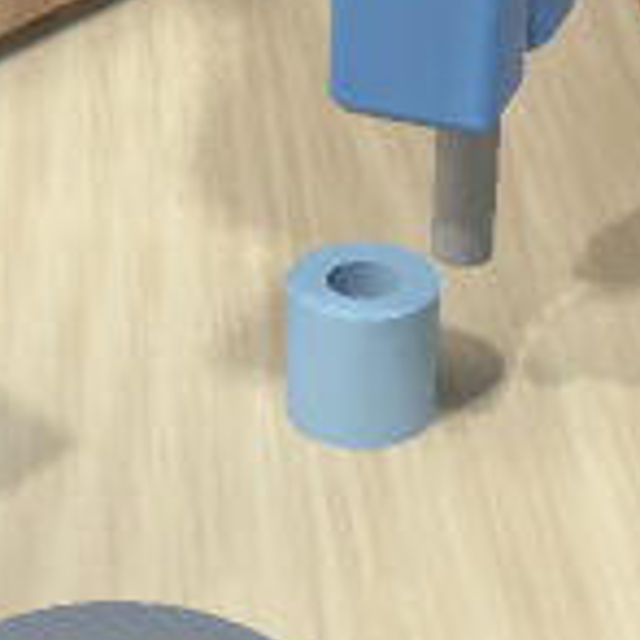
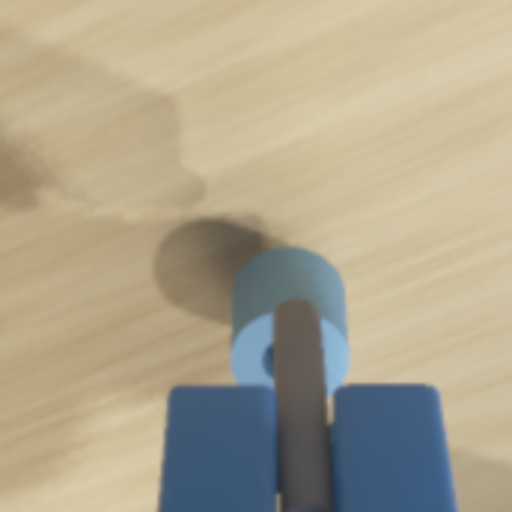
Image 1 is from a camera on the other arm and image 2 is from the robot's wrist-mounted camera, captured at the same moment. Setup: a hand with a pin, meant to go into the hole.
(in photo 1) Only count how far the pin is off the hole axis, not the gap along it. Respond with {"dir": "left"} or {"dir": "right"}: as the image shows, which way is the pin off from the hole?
{"dir": "right"}
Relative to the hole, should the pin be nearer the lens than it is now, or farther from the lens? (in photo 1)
Farther
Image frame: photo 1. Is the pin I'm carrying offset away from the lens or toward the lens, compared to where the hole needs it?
It's offset toward the lens.
